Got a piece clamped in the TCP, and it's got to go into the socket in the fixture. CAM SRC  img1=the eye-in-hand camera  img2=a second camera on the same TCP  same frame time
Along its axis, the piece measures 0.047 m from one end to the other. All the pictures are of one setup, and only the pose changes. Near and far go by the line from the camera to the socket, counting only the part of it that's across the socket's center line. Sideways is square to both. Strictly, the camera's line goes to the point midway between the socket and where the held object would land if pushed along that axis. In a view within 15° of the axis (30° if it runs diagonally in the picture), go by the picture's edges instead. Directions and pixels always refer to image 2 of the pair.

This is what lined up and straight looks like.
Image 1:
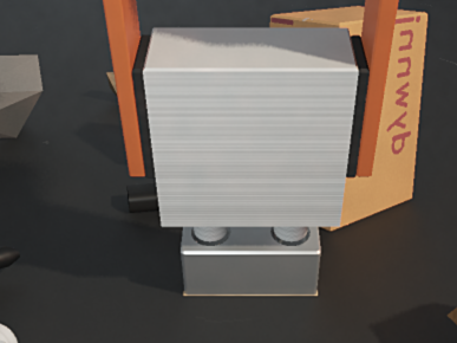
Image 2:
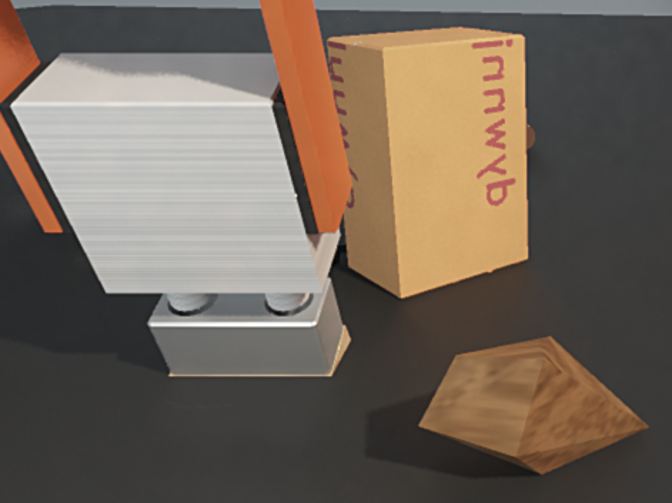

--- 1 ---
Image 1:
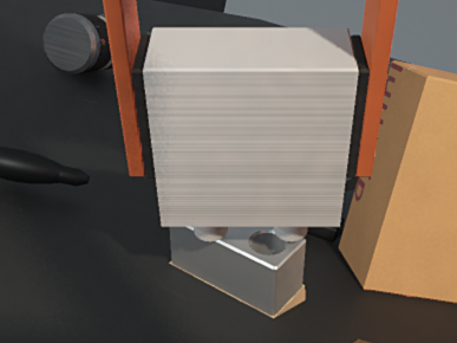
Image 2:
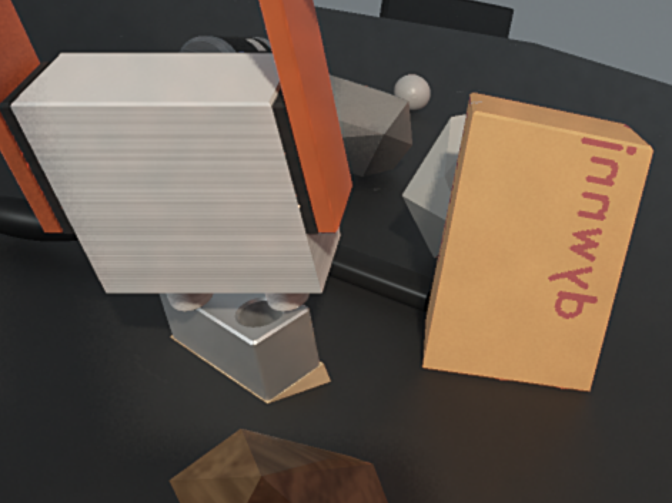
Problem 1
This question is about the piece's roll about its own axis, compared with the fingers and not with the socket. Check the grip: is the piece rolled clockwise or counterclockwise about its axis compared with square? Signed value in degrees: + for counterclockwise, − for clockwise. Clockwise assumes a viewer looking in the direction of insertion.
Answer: 0.0

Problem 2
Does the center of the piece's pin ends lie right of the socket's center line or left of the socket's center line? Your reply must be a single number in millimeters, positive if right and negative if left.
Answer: 1.6

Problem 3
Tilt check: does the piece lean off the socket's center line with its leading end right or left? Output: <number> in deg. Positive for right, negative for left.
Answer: 3.9

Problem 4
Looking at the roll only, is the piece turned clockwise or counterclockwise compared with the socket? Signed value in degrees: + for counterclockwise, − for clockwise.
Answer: 35.7

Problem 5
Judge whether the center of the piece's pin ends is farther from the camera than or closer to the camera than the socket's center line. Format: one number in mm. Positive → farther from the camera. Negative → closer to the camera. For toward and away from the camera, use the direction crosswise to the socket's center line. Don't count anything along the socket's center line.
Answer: -4.4
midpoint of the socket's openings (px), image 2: (230, 293)

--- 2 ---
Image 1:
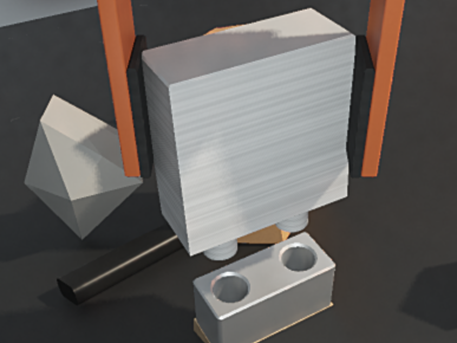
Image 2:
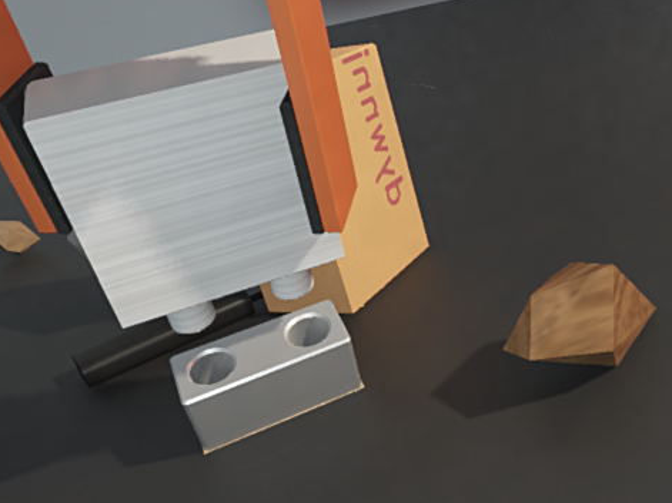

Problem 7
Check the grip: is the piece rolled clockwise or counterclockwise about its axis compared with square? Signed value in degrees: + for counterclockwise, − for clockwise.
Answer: 27.7

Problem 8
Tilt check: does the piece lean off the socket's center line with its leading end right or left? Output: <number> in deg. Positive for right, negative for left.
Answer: 0.0

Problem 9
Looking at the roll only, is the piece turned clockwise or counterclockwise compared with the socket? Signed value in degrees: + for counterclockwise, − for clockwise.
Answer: -2.4

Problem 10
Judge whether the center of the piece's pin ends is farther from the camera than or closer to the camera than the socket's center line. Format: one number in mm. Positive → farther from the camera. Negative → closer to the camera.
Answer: 4.1
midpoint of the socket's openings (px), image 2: (260, 347)

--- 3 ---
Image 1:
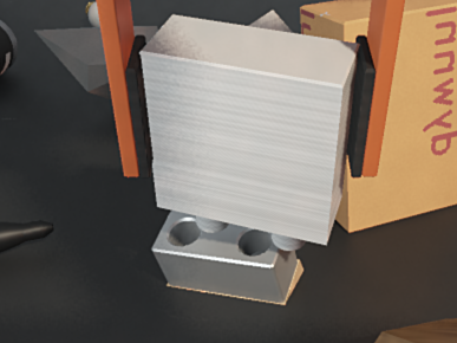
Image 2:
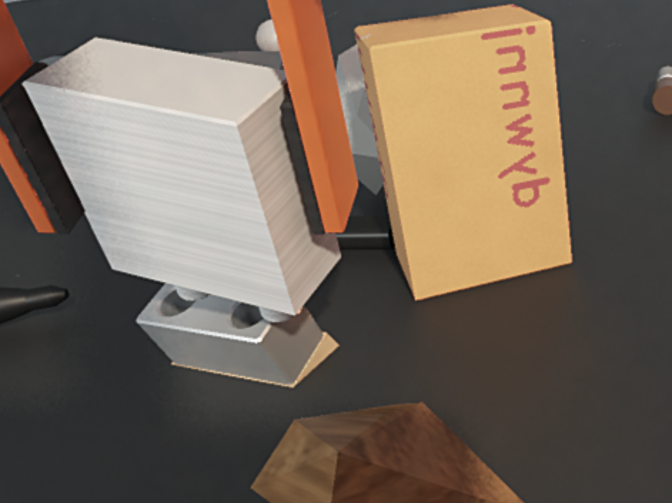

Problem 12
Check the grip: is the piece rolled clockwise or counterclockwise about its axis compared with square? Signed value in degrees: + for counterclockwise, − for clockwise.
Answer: -17.7

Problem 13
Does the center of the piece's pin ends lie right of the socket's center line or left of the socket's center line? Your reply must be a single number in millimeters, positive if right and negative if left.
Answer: 4.5

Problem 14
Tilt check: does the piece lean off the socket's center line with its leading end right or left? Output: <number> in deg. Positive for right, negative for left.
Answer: -11.7

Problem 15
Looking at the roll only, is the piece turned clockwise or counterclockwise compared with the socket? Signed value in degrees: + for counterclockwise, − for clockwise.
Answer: 1.1

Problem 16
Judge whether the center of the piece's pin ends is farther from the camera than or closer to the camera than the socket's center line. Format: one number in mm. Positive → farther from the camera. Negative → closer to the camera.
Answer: -7.4
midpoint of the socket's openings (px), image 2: (213, 304)

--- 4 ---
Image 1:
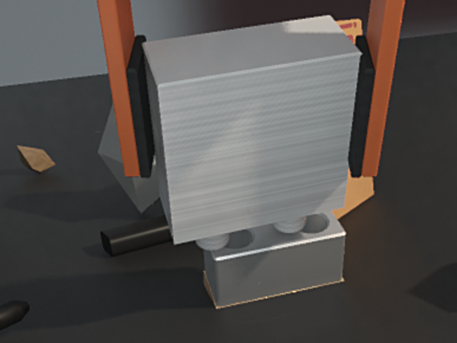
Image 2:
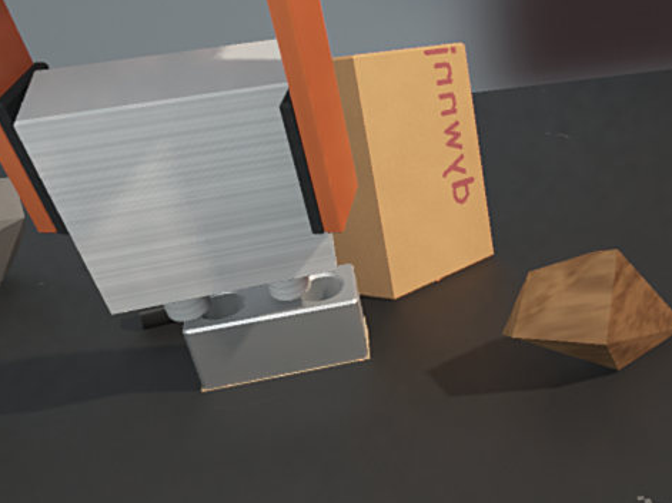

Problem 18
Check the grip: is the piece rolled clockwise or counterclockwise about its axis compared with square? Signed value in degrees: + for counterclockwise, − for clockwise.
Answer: 17.0

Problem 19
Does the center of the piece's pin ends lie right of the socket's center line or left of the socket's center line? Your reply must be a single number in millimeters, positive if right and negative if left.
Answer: -5.3

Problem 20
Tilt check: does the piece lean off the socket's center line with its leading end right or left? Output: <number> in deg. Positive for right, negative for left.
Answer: 2.1

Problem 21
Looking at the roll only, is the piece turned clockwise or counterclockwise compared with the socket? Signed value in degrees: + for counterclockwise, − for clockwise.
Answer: 0.9
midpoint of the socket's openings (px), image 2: (271, 295)
